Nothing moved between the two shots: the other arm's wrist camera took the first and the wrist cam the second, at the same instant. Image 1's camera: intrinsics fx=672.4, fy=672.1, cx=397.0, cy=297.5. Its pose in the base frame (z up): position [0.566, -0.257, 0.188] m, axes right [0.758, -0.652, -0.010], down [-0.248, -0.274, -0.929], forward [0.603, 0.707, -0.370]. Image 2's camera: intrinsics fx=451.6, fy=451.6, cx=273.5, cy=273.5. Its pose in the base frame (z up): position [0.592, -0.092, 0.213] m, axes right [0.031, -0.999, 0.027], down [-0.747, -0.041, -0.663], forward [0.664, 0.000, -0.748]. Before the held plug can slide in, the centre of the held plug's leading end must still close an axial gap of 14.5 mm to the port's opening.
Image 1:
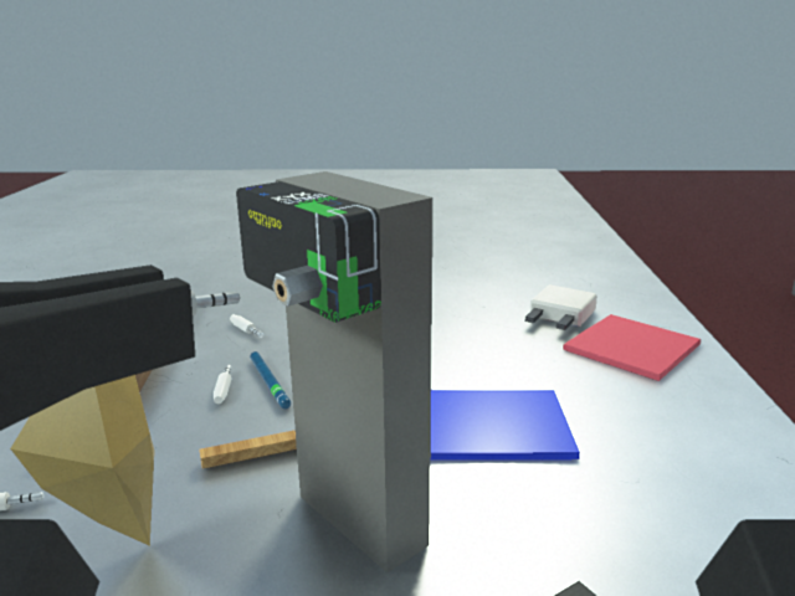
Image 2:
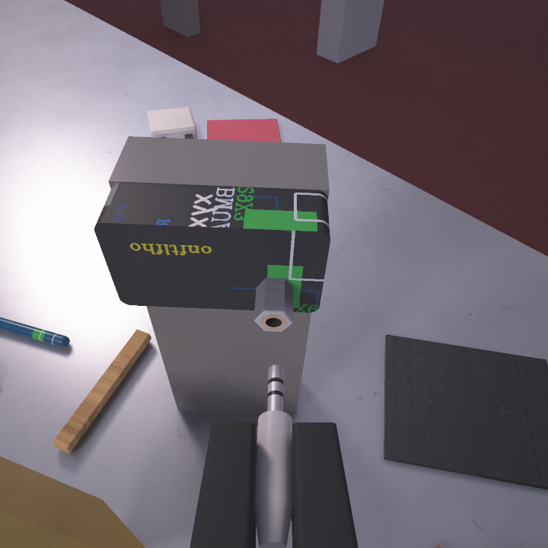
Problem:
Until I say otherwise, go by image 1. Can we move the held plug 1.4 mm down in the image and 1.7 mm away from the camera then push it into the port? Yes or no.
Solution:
No. Tilt the held plug's back end 7 deg down in the image and 4 deg away from the camera, pivoting on its tip. Then make that move, and guide it straight in.
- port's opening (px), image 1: x=280, y=290
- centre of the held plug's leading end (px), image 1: x=238, y=297
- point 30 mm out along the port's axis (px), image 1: x=185, y=317
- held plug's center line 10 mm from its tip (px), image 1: x=205, y=301
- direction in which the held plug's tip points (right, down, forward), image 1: [0.75, -0.11, 0.66]
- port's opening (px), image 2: x=273, y=322
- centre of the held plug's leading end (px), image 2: x=276, y=367
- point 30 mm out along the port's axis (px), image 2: x=269, y=435
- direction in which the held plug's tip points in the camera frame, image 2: [0.02, -0.64, 0.77]
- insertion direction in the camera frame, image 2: [0.03, -0.75, 0.66]
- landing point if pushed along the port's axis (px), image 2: x=277, y=318
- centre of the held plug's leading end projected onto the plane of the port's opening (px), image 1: x=282, y=285
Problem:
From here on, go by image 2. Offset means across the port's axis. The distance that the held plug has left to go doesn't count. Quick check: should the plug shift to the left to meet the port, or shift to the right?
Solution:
It should shift to the left.
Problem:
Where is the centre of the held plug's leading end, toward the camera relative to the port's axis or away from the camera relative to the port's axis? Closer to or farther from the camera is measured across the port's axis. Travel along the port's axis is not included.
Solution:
toward
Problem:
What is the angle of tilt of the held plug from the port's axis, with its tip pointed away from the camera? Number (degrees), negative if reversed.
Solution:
8
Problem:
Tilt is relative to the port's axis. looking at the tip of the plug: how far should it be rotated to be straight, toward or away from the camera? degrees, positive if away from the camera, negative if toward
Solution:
-8°
